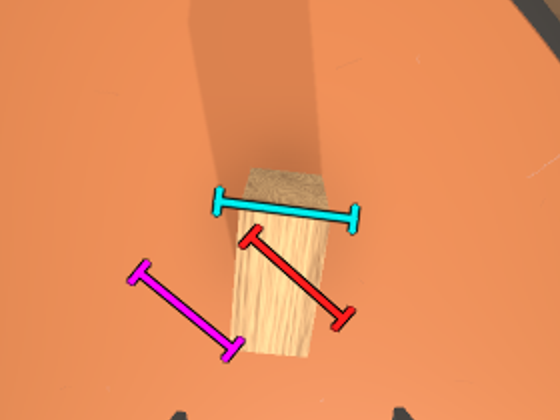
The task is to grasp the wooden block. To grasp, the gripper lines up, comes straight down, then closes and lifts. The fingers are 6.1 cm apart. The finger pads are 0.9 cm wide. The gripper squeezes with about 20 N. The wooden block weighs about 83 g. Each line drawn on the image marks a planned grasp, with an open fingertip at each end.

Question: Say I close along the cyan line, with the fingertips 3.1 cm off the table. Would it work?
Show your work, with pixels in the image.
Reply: Open fingertips: (218, 201) and (353, 219)
Way in: clear.
The fingers overlap it by 2.6 cm from their tips.
Width at the pads: 3.5 cm
Once gripped, the pads press on it head-on.
Weight: about 83 g
Center of mass: (277, 258), 2.5 cm horizontally from the middle of where it's gripped
The pads can hold that.
Answer: Yes.
